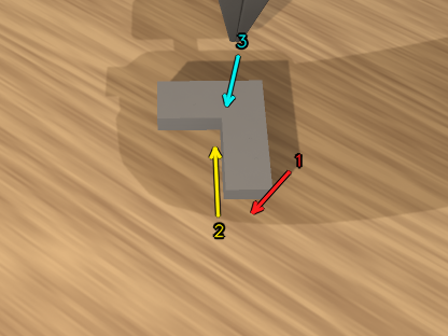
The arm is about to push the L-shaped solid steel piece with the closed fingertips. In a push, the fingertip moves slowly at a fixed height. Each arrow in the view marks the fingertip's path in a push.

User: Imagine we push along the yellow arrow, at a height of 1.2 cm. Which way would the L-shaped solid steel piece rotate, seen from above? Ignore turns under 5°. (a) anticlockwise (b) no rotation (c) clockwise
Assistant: b
